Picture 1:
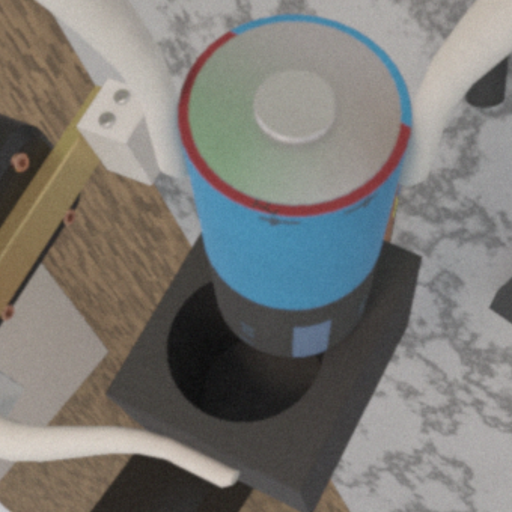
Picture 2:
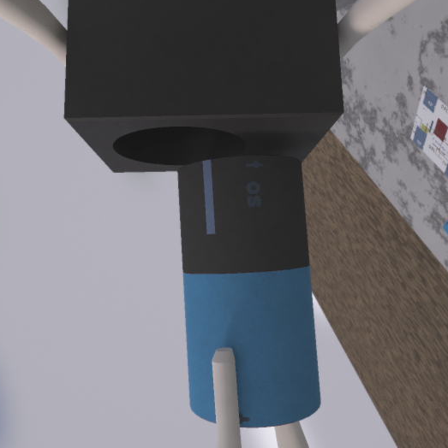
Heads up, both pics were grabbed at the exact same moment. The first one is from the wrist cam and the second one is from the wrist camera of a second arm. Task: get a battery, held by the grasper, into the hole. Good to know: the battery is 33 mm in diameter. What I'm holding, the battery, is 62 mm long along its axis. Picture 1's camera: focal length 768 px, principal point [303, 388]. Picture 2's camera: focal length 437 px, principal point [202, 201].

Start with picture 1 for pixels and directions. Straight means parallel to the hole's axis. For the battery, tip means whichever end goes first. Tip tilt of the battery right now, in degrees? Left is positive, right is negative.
+4°
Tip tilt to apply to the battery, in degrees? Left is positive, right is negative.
-4°
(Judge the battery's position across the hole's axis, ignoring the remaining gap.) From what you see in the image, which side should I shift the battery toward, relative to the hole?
The left
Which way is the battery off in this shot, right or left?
It's off to the right.
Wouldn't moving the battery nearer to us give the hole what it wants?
Yes
